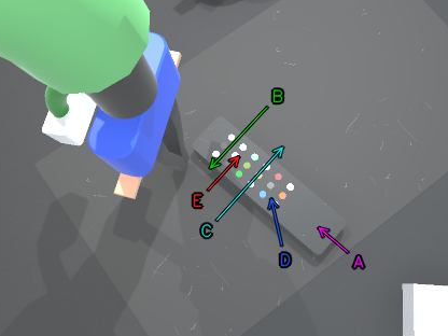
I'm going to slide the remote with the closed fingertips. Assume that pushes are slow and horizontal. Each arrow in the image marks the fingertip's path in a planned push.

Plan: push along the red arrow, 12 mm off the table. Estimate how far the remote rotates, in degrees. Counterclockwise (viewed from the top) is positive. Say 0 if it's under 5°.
-21
